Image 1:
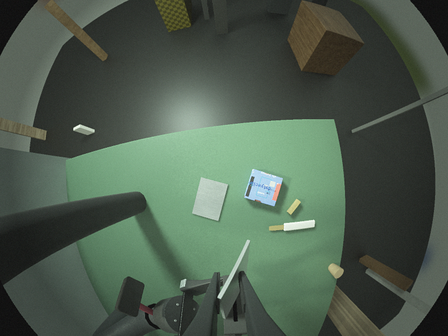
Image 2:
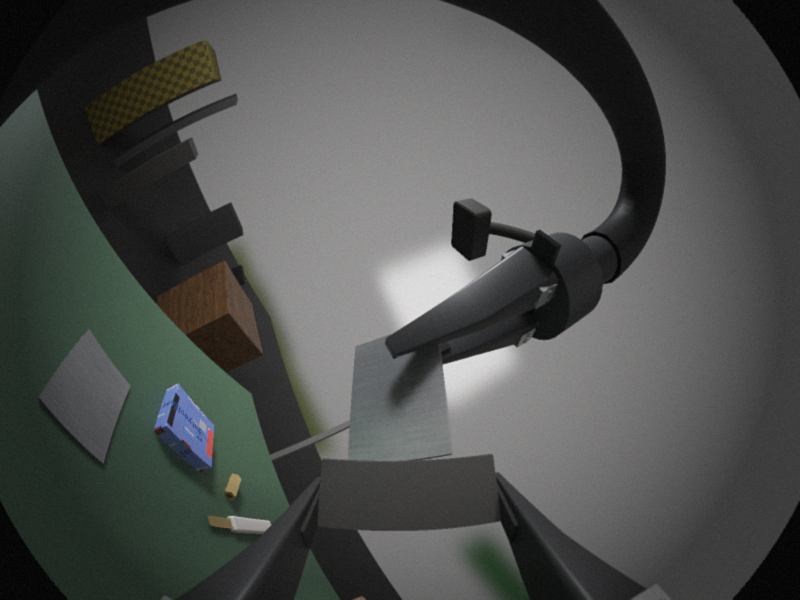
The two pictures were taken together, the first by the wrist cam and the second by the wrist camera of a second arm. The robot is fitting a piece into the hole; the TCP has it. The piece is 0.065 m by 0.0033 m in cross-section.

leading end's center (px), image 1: (235,297)
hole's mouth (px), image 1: (234,298)
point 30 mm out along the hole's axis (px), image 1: (234,291)
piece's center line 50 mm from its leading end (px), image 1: (235,284)
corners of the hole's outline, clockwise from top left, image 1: (231,277), (234,277), (237,321), (233,321)
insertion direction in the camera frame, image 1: [0.04, 0.91, 0.42]
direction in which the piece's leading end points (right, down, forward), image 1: [0.04, 0.91, 0.41]
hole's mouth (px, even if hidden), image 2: (396,465)
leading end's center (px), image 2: (396,462)
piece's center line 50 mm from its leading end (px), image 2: (394,384)
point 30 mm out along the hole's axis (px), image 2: (396,416)
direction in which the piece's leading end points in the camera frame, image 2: [0.02, 0.72, -0.69]
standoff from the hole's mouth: 0.2 cm
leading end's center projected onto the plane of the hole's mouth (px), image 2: (396,465)
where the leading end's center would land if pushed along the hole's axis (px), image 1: (235,298)

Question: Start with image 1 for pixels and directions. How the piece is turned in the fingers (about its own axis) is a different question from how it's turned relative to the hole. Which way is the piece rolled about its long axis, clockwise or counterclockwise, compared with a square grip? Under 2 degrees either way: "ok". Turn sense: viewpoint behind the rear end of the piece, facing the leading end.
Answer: clockwise

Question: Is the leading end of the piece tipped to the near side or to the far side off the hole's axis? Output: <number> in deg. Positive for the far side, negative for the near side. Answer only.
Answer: -1

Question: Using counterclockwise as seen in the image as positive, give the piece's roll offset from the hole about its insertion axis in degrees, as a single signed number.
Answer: -26

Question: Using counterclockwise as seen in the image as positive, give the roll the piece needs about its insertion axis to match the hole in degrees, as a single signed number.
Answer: 26

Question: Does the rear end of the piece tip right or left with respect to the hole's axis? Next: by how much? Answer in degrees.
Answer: 0 degrees
